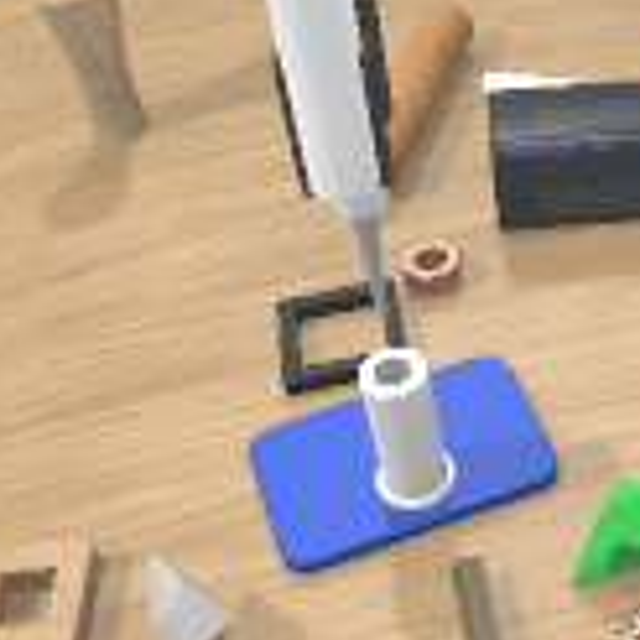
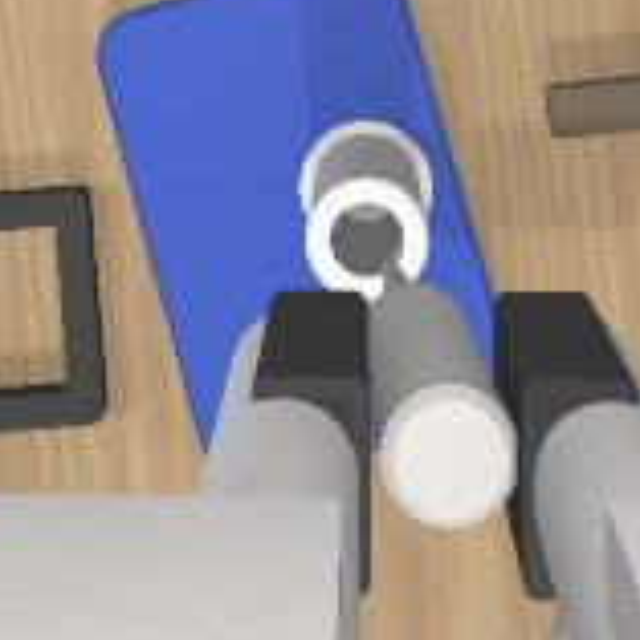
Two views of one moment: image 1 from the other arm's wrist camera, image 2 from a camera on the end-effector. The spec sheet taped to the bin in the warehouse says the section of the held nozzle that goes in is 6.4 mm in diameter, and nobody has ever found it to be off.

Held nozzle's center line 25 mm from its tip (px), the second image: x=403, y=307
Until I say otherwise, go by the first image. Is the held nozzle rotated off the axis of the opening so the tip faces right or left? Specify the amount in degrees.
1 degree left
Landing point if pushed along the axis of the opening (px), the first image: x=396, y=378
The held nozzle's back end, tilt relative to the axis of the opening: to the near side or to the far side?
Near side
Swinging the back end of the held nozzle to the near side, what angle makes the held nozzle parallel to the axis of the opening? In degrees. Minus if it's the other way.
-3
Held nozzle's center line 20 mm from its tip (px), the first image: x=373, y=265
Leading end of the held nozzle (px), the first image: x=385, y=329
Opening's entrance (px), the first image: x=392, y=371
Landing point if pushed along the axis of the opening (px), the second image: x=386, y=233
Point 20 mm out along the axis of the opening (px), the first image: x=379, y=309
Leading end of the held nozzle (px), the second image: x=388, y=260
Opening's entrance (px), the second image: x=367, y=240
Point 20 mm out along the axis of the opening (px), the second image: x=367, y=274
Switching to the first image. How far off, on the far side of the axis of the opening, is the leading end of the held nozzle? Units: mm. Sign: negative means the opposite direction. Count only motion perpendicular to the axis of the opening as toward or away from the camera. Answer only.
-3
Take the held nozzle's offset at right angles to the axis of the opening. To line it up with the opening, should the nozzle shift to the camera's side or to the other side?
the other side
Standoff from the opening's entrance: 16 mm
